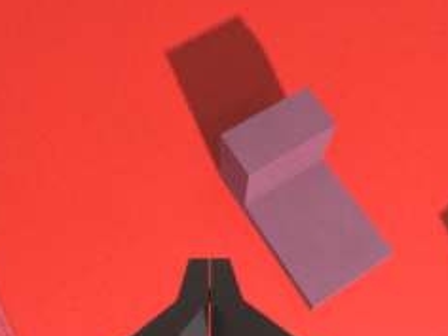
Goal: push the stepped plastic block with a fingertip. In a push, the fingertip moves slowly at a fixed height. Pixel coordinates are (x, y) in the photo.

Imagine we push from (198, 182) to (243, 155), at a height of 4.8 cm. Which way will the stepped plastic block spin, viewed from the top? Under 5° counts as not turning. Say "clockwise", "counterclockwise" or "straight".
clockwise

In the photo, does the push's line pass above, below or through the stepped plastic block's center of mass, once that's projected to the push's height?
Above it

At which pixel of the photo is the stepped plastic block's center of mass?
(288, 178)
